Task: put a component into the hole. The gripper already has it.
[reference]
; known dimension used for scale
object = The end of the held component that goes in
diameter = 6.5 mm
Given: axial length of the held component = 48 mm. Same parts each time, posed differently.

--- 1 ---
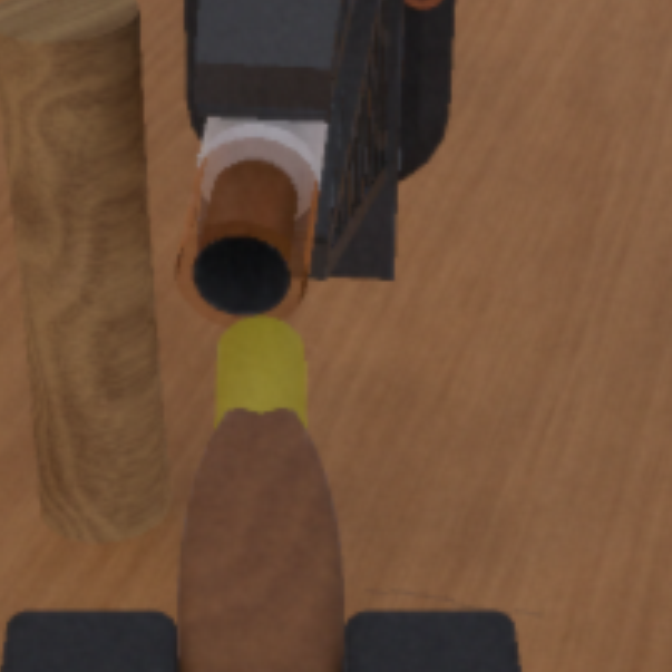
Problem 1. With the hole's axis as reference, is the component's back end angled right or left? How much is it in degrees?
5.2° right
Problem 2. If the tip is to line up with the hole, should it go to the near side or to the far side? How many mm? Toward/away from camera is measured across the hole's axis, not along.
4.6 mm to the near side
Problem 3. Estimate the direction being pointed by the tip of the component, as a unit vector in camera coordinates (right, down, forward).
[0.00, -0.50, 0.87]

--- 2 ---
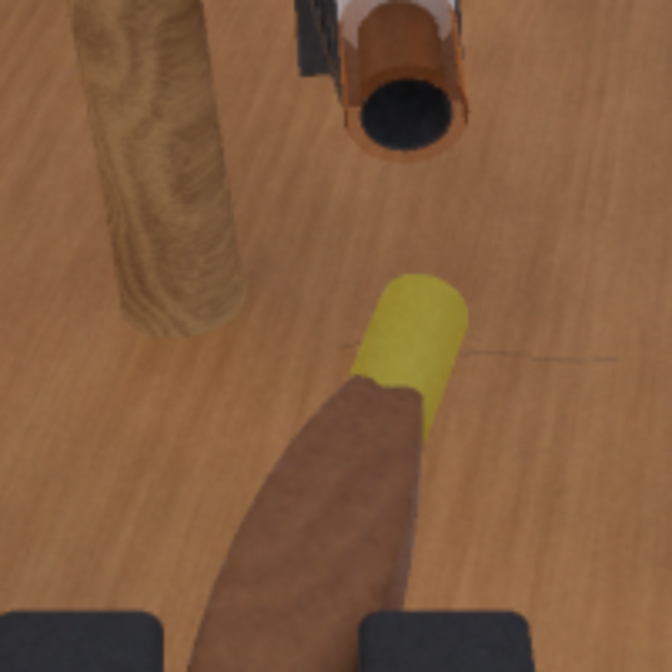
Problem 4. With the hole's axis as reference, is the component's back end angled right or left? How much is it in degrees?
19.1° left
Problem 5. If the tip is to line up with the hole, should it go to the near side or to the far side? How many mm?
1.7 mm to the near side
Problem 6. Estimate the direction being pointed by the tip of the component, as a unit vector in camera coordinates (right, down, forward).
[0.32, -0.60, 0.73]

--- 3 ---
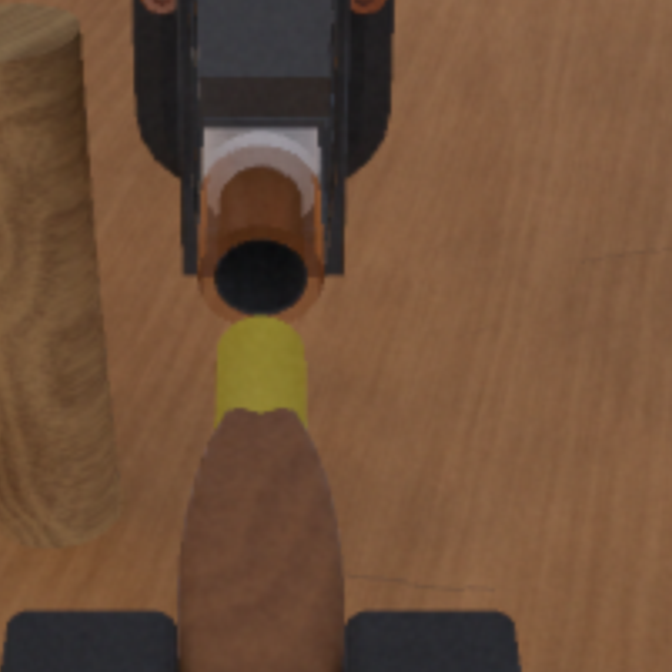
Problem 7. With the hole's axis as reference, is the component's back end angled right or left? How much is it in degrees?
0.0°
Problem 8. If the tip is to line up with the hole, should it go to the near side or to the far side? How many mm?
0.0 mm
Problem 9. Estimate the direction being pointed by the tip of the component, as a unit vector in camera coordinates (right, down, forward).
[0.00, -0.50, 0.87]

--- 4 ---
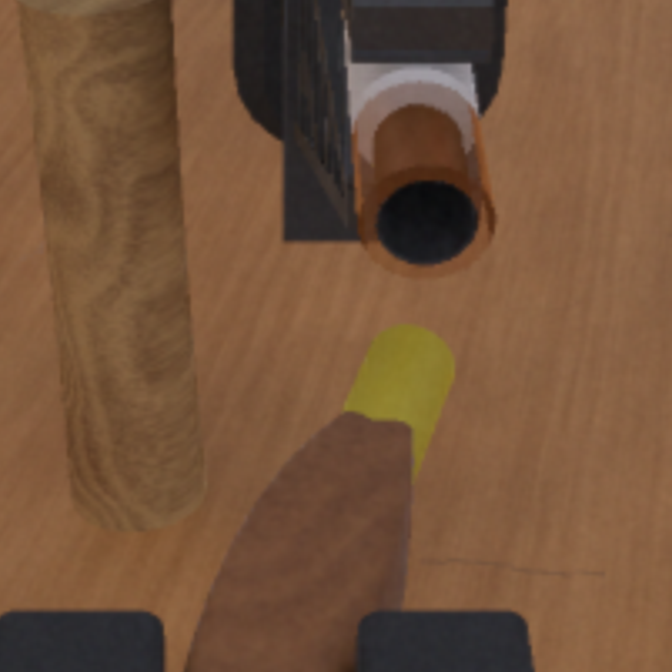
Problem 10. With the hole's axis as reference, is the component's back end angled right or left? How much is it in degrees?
17.5° left
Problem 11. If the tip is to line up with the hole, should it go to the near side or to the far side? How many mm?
11.0 mm to the near side
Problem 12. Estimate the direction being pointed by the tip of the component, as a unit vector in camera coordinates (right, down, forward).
[0.30, -0.49, 0.82]

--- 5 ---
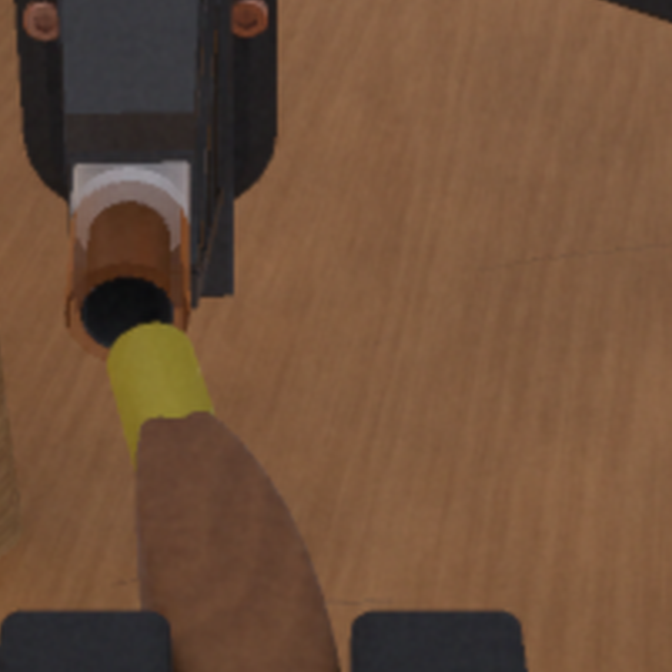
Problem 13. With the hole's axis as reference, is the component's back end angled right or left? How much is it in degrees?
10.9° right
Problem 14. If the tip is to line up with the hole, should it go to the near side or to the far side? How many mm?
3.4 mm to the far side
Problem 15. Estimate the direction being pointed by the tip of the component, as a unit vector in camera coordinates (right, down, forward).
[-0.22, -0.49, 0.84]

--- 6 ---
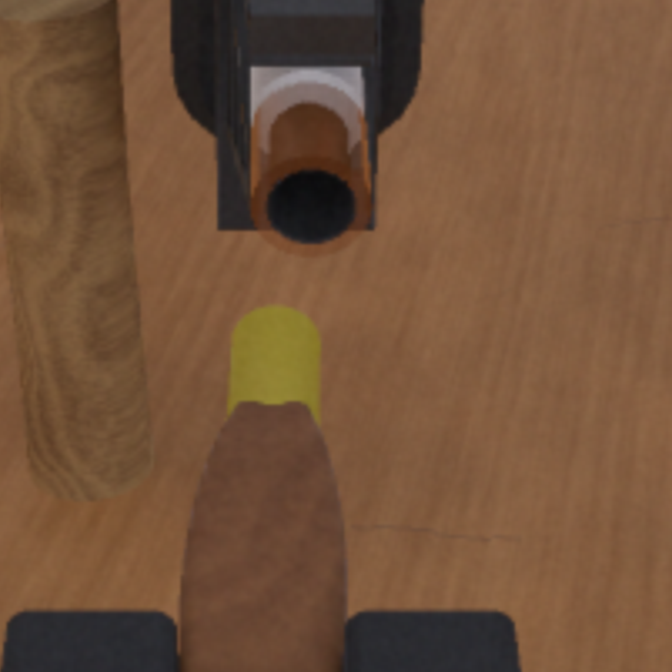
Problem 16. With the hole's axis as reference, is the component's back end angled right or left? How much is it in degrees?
1.9° left
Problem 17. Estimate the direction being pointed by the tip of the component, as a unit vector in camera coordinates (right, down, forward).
[0.03, -0.52, 0.85]

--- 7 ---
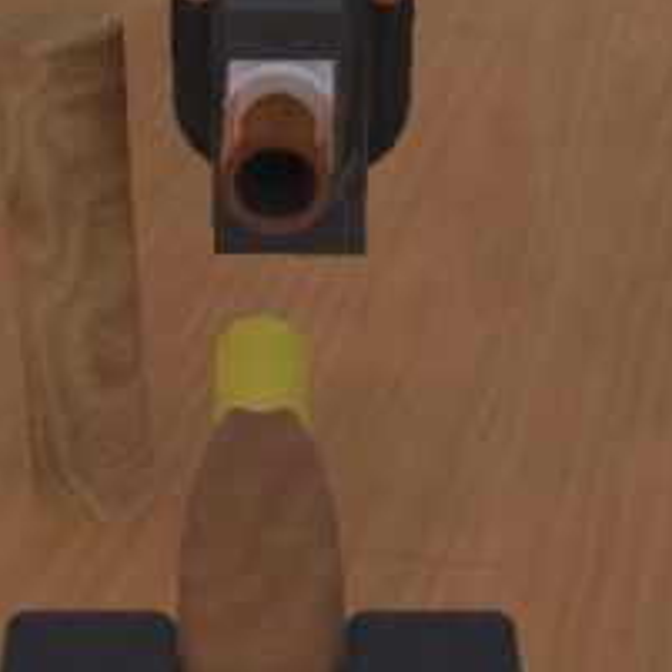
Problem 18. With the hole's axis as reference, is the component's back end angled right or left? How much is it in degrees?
1.7° right
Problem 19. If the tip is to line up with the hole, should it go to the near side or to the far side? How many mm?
2.0 mm to the far side
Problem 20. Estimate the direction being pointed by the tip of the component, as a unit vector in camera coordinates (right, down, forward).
[0.00, -0.50, 0.87]

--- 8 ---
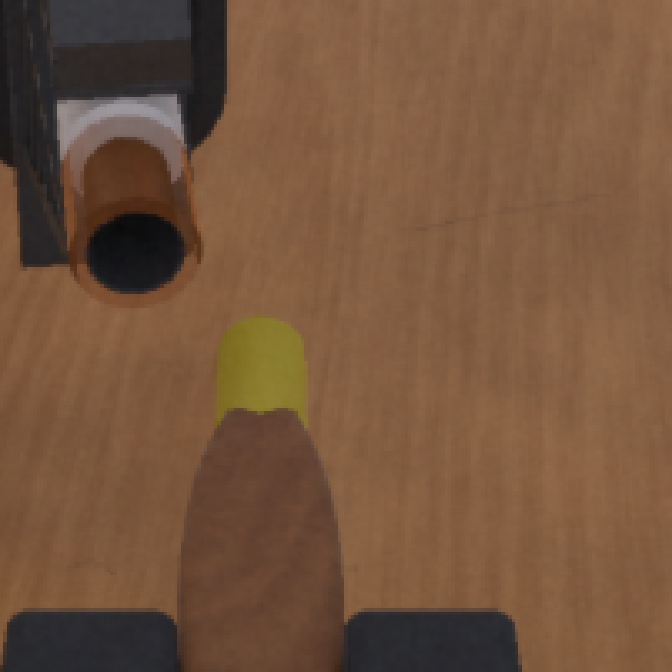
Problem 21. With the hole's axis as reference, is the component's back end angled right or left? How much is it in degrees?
6.8° left
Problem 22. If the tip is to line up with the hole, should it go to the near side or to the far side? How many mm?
7.9 mm to the near side
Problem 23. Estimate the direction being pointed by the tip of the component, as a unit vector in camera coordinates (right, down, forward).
[0.00, -0.50, 0.87]
